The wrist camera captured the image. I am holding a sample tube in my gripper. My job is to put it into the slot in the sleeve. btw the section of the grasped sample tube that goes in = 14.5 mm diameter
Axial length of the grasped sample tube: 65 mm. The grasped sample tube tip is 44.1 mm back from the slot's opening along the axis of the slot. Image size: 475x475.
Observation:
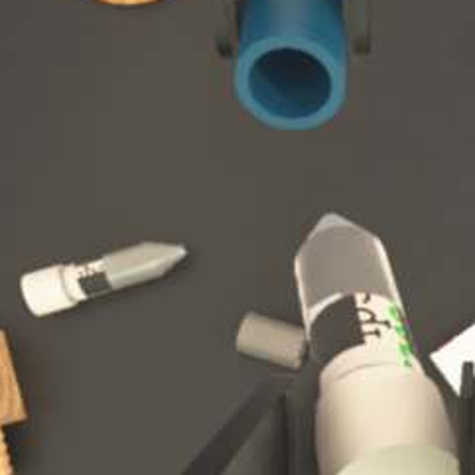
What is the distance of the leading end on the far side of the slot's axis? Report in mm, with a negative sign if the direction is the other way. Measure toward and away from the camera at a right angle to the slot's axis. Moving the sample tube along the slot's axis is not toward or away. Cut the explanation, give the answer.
-3
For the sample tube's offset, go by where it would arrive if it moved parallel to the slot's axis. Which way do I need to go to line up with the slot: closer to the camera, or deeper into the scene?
Deeper into the scene.
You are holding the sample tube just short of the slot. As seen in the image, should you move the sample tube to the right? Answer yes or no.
No
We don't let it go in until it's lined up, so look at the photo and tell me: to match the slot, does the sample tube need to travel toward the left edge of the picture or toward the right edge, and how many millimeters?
Toward the left edge, 9 mm
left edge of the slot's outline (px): [247, 79]
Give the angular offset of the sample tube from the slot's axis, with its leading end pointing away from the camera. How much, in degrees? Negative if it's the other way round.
11
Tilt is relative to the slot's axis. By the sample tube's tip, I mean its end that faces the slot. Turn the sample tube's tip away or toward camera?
toward
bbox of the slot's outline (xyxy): [247, 47, 331, 118]
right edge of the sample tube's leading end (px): [341, 223]
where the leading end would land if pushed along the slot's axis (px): [335, 77]
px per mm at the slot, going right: 5.1
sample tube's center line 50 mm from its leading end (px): [378, 416]
